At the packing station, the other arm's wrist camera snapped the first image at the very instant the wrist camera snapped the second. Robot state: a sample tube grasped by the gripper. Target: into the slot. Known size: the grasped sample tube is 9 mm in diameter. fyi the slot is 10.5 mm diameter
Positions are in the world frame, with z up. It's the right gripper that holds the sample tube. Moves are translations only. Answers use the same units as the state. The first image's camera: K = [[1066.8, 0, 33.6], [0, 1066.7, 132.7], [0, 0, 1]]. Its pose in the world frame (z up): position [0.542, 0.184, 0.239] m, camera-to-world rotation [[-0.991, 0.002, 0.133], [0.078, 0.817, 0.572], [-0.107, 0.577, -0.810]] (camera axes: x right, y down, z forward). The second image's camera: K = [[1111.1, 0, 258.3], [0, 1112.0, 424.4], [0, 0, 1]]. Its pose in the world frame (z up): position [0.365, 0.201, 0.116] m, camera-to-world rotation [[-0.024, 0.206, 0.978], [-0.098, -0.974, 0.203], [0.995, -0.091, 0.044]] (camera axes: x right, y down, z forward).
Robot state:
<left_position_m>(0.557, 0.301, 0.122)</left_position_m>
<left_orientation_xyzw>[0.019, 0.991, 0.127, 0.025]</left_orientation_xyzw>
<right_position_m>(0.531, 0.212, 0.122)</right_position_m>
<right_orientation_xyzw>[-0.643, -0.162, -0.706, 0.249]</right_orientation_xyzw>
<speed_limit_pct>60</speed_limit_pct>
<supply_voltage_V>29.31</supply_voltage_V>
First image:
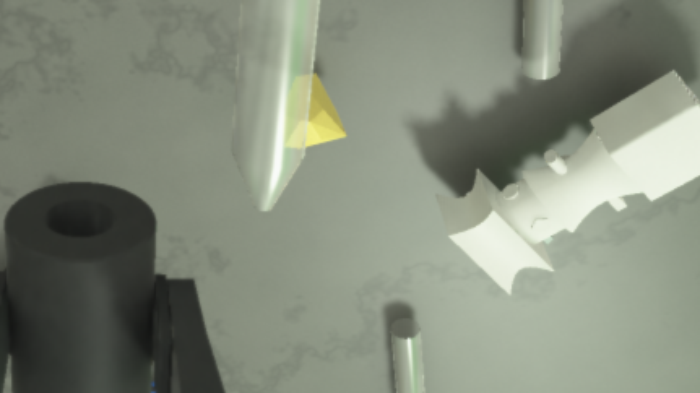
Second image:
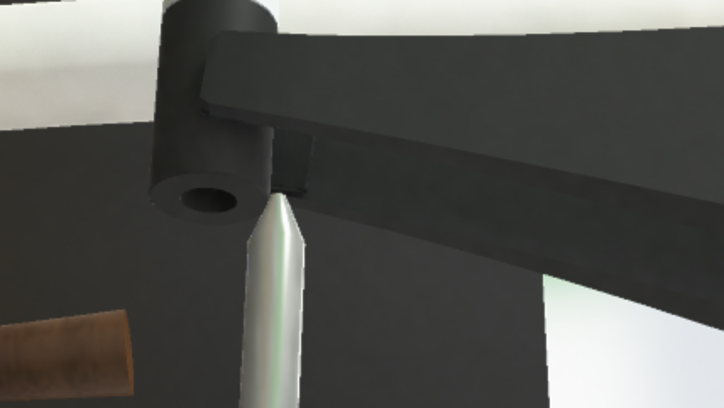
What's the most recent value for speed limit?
60%

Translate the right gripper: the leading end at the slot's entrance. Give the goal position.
(0.556, 0.223, 0.111)
